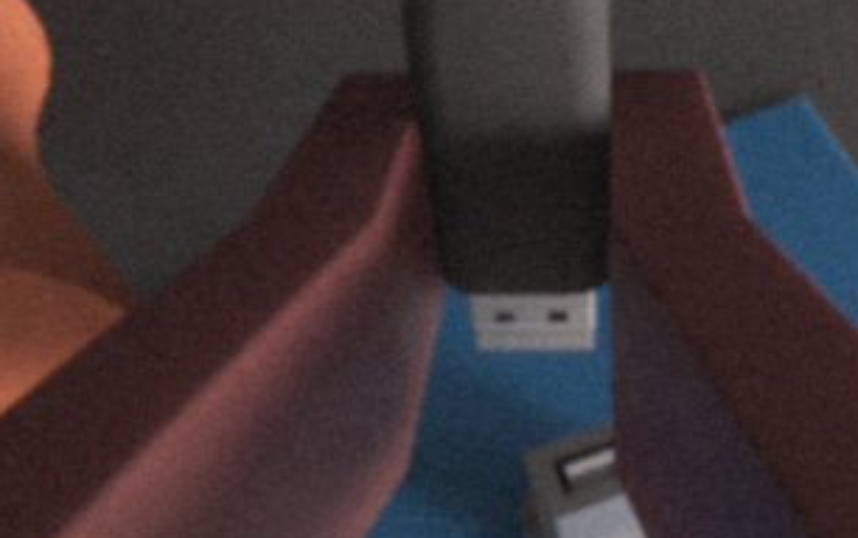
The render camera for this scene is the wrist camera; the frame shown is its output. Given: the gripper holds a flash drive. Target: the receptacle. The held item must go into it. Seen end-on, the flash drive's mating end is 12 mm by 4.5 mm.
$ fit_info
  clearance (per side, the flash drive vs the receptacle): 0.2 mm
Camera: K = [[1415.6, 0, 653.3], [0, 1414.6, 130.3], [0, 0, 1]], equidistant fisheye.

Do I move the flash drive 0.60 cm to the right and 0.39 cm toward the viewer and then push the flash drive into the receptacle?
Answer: No. Tilt the flash drive's rear end 2° to the left, pivoting on its tip. Turn it 22° anticlockwise, as seen from its rear end. Then make that move, and push it straight in.
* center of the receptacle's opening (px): (608, 460)
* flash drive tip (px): (535, 332)
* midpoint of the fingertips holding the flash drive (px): (524, 185)
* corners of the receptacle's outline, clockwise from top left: (550, 461), (650, 424), (667, 458), (565, 495)
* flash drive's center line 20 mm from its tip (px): (522, 204)
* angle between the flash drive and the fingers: 68°
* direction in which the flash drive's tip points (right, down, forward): [-0.01, 0.70, 0.71]
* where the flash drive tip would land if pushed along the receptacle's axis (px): (552, 438)
